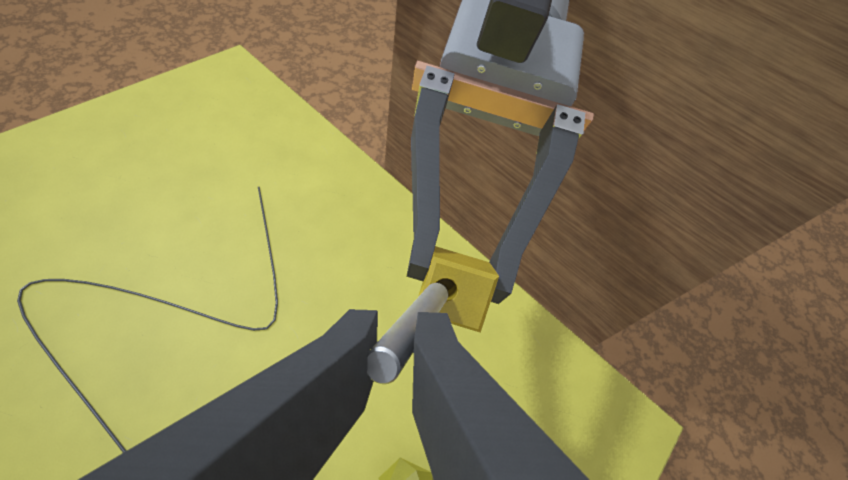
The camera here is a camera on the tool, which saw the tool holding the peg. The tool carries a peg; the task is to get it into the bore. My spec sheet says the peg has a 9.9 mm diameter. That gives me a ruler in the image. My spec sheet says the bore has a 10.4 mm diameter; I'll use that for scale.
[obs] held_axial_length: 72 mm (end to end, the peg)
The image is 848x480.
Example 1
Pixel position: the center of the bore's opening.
(445,290)
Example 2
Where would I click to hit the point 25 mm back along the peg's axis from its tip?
(423,311)
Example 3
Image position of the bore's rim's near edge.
(444,278)
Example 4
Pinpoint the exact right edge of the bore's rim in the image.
(457,289)
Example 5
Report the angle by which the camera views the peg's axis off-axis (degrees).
19
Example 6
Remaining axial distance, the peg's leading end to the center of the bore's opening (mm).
3 mm
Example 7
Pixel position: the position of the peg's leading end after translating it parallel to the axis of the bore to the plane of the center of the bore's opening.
(436,292)
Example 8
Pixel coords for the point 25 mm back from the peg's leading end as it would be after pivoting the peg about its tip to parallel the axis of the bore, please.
(437,312)
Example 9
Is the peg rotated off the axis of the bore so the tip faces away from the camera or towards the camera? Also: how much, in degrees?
1 degree away
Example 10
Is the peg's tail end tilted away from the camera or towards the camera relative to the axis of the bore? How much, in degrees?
1 degree towards
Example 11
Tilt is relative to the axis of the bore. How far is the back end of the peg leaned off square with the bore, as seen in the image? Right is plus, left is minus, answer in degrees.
-12°
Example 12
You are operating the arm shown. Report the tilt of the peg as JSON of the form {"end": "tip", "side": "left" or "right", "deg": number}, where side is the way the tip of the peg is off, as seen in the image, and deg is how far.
{"end": "tip", "side": "right", "deg": 12}
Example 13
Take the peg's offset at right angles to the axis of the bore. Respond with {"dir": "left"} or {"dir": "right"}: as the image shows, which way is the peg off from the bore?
{"dir": "left"}
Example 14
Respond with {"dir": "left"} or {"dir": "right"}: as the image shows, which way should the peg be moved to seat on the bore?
{"dir": "right"}
